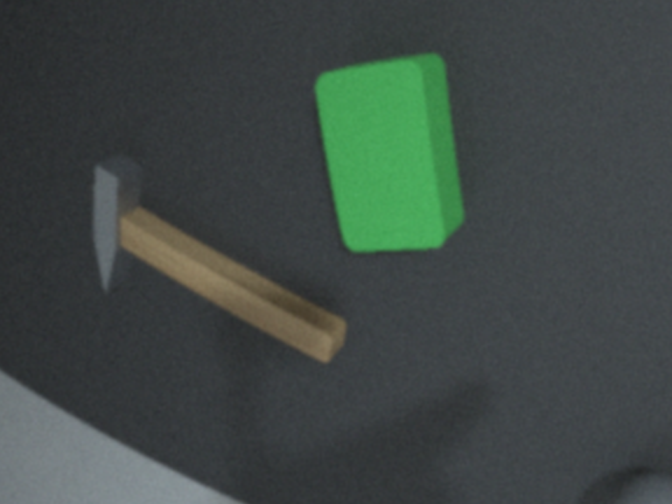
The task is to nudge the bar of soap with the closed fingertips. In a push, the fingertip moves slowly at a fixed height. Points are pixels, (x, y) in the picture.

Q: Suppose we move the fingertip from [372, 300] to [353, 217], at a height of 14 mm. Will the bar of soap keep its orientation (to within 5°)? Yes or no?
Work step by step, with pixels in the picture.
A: In the picture, it goes mostly up.
The center of mass is at [390, 153].
The push's line passes left of the center of mass.
Pushing up, left of the center of mass, turns it clockwise.
Answer: No
